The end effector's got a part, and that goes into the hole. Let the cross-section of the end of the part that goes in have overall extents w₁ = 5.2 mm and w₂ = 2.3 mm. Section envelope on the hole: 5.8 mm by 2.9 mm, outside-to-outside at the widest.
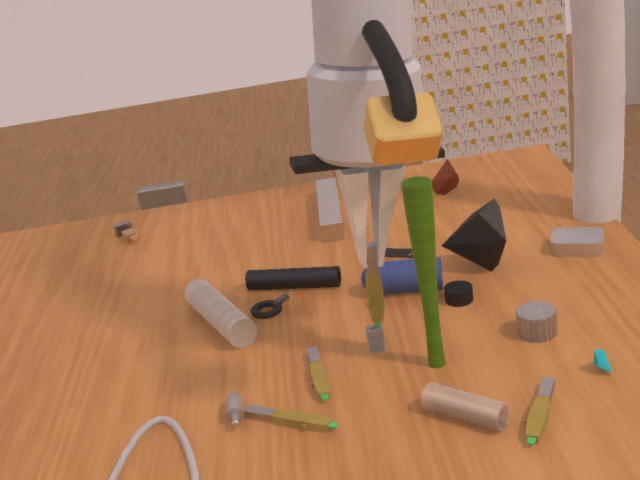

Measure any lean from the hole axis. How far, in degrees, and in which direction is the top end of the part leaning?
2.0° to the right
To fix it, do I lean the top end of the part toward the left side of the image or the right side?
Left side
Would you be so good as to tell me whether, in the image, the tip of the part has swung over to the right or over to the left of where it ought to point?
It has swung 2.0° over to the left.
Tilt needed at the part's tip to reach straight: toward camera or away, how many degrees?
Toward, 2.6°
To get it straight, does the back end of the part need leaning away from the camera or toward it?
Away from the camera
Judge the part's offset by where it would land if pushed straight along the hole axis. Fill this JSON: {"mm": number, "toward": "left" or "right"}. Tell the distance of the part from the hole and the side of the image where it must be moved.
{"mm": 3.0, "toward": "left"}
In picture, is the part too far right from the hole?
Yes
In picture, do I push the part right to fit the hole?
No
